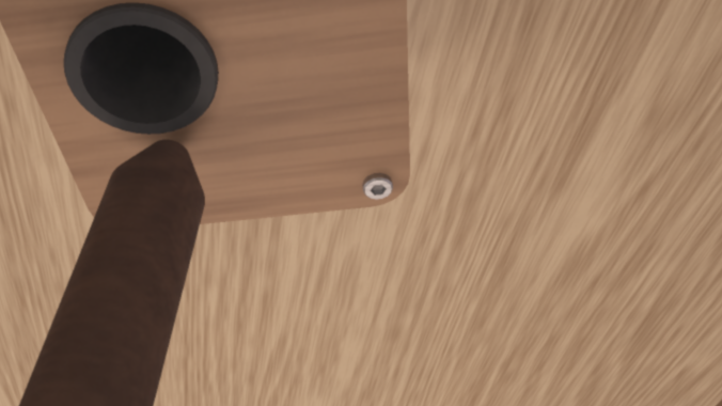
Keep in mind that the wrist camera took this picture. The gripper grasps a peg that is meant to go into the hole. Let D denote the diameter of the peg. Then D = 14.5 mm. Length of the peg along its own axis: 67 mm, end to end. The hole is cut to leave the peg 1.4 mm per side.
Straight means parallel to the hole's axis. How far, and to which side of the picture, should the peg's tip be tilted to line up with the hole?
6° to the left
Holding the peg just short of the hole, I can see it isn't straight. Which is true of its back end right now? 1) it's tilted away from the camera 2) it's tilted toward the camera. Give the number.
1
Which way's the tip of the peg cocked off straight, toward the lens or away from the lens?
Toward
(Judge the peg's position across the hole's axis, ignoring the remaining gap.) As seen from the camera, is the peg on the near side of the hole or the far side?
far
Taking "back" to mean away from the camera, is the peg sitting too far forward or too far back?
too far back
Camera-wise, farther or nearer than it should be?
Farther
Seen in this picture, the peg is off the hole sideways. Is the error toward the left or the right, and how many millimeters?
Toward the right, 6.3 mm
